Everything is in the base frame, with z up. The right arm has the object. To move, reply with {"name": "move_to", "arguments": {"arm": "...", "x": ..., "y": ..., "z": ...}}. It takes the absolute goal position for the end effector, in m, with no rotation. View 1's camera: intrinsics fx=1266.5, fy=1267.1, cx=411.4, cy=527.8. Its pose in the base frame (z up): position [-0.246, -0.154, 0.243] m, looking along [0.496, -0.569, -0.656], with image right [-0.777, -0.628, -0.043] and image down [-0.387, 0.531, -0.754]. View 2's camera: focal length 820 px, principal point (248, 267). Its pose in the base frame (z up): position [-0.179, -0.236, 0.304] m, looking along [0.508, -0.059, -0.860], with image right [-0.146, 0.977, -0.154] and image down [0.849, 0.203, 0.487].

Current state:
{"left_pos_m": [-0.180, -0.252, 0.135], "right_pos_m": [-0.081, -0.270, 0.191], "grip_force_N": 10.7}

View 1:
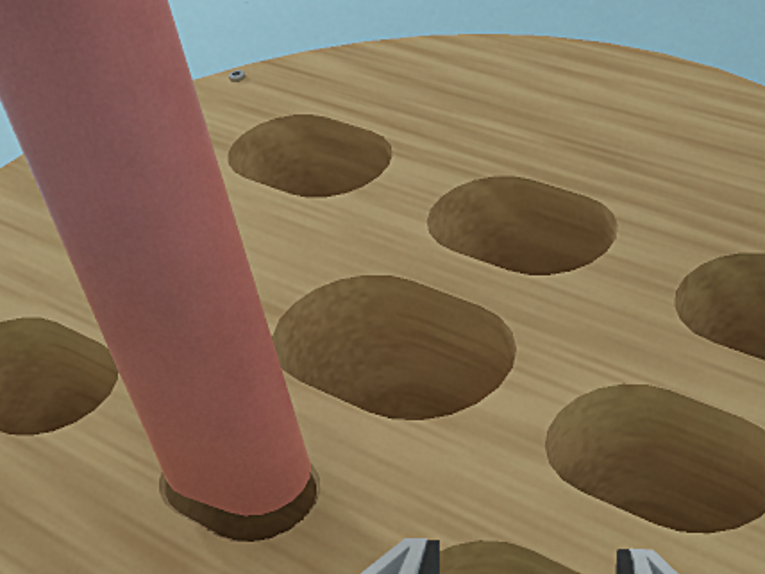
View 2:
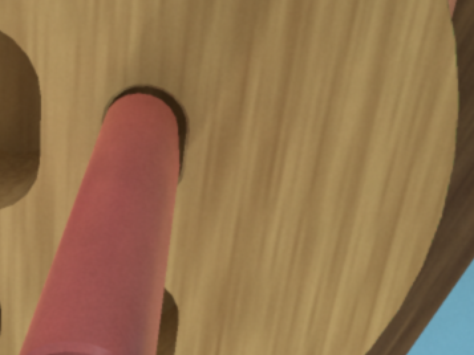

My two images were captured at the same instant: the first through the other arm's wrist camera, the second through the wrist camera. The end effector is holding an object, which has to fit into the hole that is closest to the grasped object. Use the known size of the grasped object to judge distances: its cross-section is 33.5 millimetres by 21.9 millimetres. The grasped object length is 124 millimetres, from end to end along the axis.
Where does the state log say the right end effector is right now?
[-0.081, -0.270, 0.191]

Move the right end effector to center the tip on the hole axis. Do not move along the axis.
{"name": "move_to", "arguments": {"arm": "right", "x": -0.080, "y": -0.270, "z": 0.191}}
